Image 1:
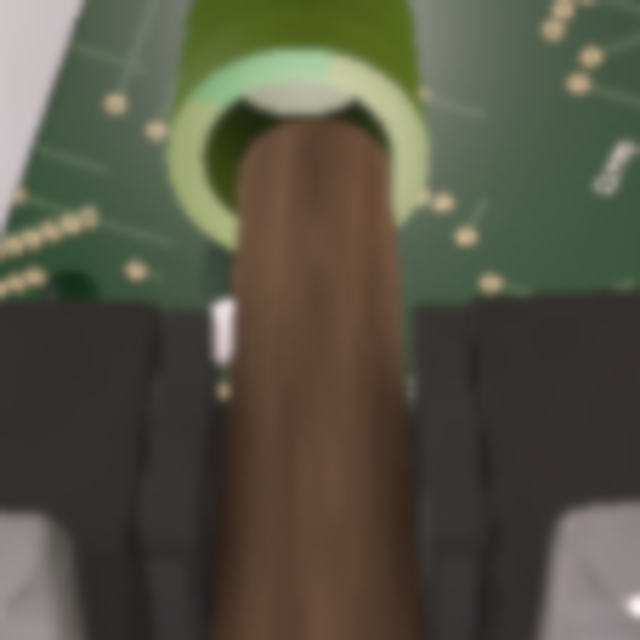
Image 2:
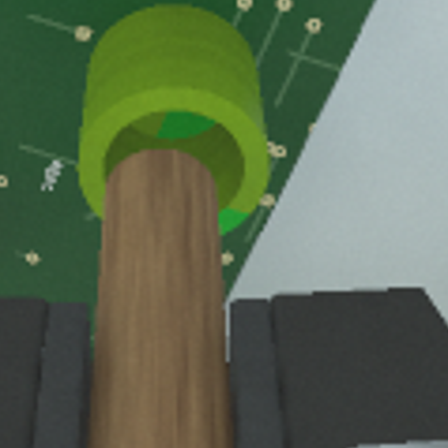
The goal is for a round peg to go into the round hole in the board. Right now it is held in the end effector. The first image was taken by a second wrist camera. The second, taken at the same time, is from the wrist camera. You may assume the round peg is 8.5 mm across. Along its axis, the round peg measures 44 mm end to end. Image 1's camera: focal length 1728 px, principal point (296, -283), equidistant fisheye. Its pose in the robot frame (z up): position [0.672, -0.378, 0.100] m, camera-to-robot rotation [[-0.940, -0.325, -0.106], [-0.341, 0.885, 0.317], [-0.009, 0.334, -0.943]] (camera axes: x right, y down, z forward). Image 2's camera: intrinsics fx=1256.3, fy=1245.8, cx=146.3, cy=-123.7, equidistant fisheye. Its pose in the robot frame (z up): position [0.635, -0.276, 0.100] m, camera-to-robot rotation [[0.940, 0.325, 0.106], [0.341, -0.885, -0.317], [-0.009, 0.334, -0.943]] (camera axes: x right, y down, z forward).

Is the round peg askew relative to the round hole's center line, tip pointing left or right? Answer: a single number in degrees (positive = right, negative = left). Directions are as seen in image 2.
0
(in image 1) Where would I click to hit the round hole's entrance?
(298, 161)
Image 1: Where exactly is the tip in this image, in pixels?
(316, 170)
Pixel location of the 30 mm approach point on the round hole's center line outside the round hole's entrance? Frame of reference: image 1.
(292, 547)
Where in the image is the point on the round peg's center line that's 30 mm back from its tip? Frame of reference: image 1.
(316, 566)
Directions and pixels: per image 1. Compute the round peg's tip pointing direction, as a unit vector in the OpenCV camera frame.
[0.01, -0.33, 0.94]
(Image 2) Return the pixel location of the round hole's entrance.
(173, 169)
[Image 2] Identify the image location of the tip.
(160, 186)
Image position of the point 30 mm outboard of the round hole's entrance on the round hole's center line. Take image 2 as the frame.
(178, 446)
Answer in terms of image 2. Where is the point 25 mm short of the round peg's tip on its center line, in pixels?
(160, 412)
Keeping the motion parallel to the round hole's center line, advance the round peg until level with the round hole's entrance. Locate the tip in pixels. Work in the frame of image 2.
(160, 175)
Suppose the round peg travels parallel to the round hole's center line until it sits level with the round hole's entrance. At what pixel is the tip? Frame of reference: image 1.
(316, 154)
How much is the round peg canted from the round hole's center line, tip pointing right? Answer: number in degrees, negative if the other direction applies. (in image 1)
0
